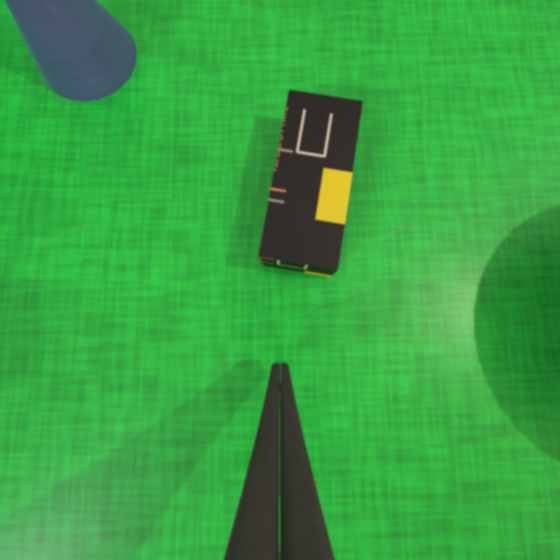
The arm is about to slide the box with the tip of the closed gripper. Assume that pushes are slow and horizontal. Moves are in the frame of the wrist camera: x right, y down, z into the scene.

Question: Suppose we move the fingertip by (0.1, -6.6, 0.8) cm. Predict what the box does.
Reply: It slides, and turns clockwise by about 10° (seen from above).
